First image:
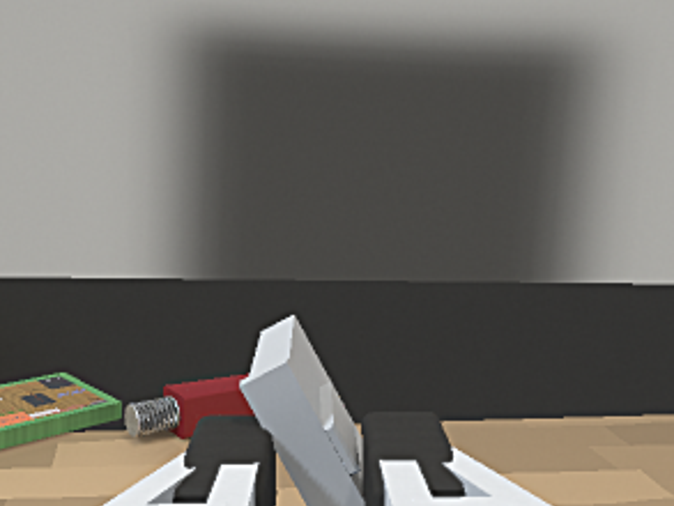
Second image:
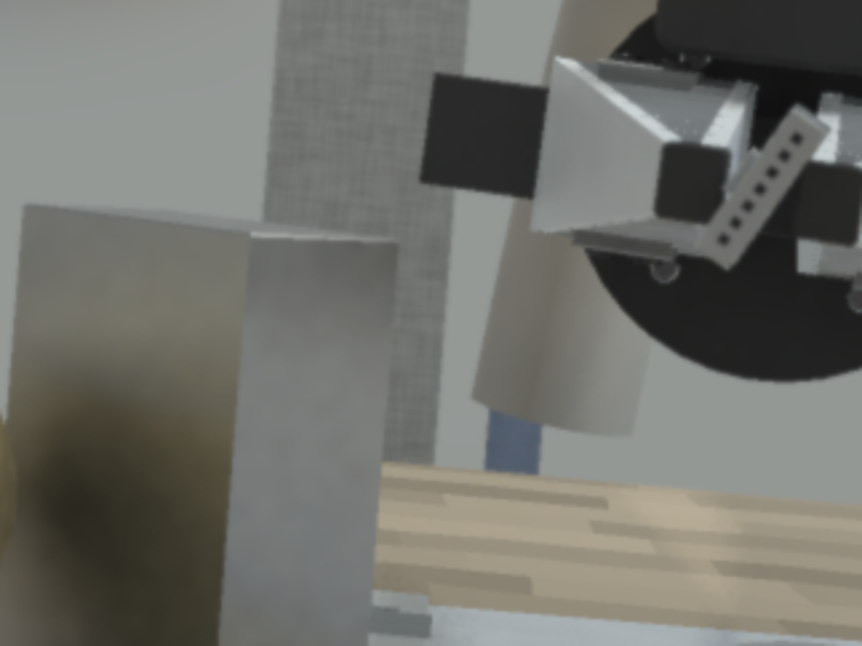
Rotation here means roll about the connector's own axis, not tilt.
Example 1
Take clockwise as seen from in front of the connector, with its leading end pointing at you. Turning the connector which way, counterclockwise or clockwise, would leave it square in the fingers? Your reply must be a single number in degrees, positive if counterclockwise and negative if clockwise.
+27
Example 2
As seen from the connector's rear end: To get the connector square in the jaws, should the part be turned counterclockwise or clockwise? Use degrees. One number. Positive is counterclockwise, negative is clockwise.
-27
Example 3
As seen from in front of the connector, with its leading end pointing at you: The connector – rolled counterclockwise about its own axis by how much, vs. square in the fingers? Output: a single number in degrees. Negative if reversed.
-27
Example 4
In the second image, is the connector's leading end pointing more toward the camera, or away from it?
Toward
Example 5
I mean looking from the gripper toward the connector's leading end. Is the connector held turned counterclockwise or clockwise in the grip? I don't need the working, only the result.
Counterclockwise
